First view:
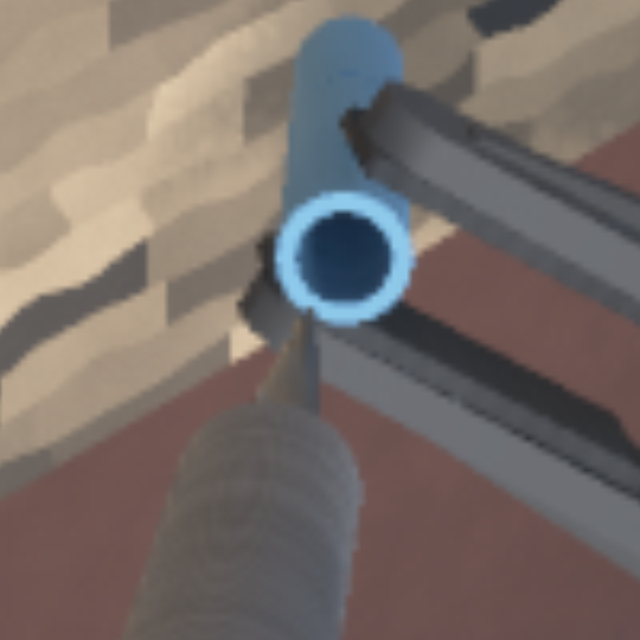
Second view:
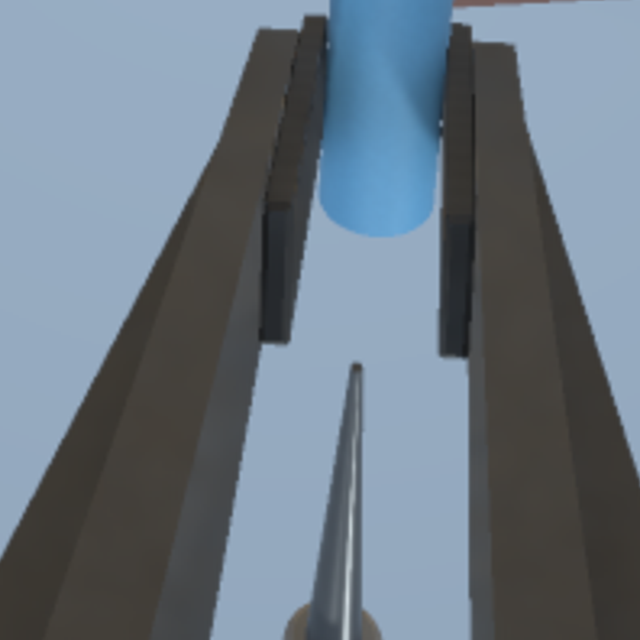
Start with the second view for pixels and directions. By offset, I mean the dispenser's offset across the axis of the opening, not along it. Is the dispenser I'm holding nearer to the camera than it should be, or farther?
It's farther than it should be.
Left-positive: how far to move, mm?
-0.6 mm
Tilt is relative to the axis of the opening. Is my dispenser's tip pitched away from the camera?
No.
